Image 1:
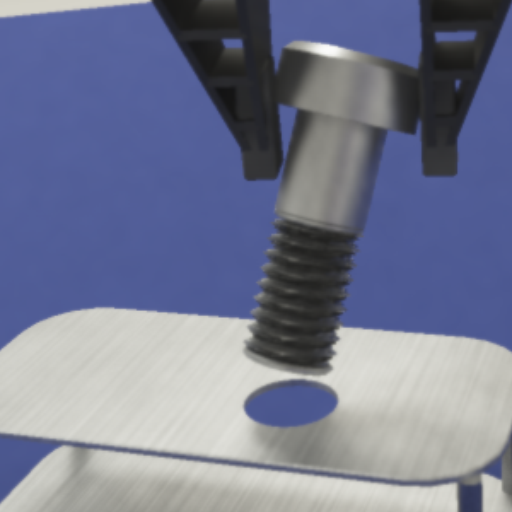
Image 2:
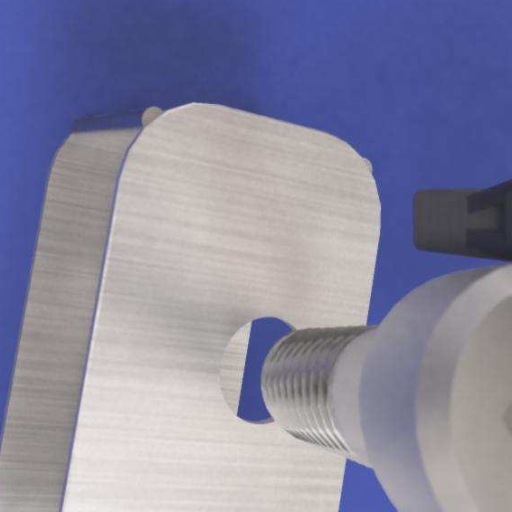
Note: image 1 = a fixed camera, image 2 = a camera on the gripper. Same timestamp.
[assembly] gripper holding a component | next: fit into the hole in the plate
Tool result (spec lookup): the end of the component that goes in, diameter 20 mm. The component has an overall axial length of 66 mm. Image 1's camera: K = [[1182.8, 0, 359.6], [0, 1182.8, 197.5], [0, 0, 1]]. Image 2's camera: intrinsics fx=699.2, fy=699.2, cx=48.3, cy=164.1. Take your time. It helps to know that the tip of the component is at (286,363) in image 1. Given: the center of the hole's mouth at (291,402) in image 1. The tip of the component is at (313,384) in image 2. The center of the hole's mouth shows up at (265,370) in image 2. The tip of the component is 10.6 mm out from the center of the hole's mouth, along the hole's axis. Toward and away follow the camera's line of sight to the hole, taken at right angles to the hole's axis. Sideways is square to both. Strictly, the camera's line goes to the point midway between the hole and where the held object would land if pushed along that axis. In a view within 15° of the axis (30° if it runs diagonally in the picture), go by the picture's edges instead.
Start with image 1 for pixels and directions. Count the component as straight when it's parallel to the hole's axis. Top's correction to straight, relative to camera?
16° toward the camera.
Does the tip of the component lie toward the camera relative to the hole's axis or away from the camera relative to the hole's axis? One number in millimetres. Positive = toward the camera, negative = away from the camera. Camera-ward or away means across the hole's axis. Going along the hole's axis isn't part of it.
2
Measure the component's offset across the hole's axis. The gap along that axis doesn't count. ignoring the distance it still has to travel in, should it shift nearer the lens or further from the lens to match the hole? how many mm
further from the lens, 2 mm
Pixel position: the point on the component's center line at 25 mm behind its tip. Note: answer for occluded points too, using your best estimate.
(313,247)
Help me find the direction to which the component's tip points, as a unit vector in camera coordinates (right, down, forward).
[-0.23, 0.97, 0.05]
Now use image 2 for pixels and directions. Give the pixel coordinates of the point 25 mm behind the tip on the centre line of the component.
(380,396)
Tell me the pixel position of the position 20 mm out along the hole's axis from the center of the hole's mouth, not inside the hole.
(341,404)
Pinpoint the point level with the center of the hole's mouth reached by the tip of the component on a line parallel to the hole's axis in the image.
(275,368)
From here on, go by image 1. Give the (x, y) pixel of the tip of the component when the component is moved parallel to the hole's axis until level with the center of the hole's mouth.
(290,407)
